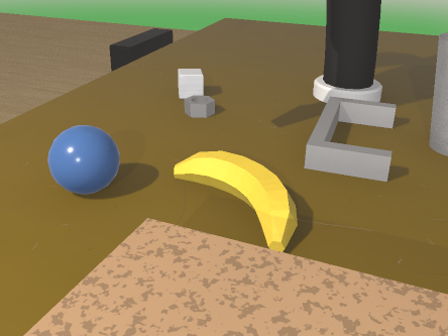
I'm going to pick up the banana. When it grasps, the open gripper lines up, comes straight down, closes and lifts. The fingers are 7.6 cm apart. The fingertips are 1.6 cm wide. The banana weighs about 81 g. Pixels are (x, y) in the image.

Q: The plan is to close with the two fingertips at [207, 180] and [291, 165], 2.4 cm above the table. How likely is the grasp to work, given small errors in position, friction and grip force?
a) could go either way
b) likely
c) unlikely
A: a
